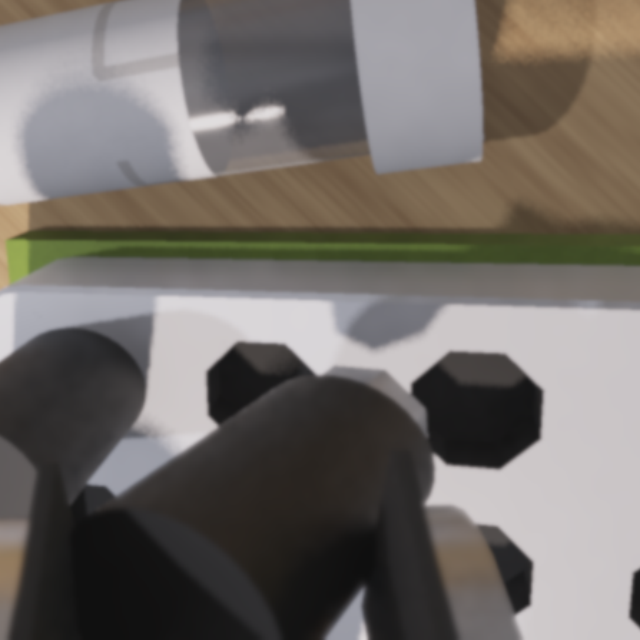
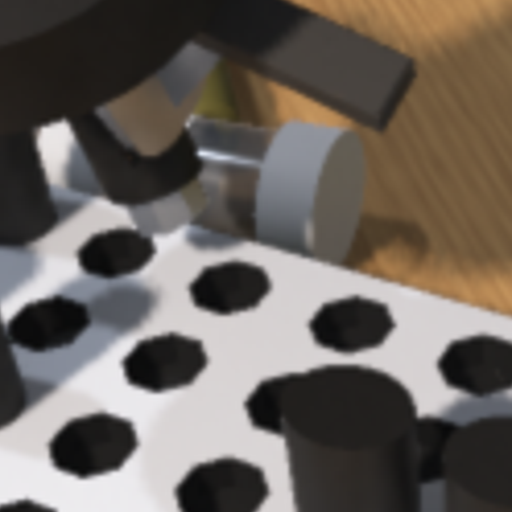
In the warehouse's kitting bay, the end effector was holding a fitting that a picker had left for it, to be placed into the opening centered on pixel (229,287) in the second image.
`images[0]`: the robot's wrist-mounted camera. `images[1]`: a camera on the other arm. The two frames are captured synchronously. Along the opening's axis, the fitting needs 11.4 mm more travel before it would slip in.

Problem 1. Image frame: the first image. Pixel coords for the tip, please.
(366, 425)
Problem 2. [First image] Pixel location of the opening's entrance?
(475, 410)
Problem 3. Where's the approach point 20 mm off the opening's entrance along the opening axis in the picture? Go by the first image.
(489, 493)
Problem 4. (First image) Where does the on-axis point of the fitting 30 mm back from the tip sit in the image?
(221, 561)
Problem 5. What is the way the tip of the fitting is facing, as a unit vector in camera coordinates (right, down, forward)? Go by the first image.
[0.57, -0.21, 0.79]
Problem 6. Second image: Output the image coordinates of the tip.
(172, 215)
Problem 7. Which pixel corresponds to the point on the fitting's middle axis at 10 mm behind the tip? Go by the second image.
(149, 169)
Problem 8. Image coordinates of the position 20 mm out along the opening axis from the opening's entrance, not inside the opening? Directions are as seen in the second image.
(215, 200)
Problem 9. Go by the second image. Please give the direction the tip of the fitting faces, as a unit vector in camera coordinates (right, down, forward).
[0.35, 0.73, 0.59]
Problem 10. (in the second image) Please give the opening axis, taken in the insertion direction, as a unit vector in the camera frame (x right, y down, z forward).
[0.08, 0.65, 0.75]
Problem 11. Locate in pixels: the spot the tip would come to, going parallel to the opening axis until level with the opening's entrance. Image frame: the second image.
(182, 263)
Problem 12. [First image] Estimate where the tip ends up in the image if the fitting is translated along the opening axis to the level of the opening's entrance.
(372, 387)
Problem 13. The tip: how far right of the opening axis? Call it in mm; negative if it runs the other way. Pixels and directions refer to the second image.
-8.1
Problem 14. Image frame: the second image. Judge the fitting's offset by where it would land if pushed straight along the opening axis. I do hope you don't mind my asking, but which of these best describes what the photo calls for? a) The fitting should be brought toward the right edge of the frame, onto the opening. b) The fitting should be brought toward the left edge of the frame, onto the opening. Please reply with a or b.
a
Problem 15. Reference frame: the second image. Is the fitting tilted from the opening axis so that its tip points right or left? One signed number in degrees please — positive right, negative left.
+14.5
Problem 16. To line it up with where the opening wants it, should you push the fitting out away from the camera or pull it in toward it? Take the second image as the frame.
Pull in
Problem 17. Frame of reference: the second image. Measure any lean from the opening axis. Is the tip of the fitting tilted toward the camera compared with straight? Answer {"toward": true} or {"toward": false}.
{"toward": true}
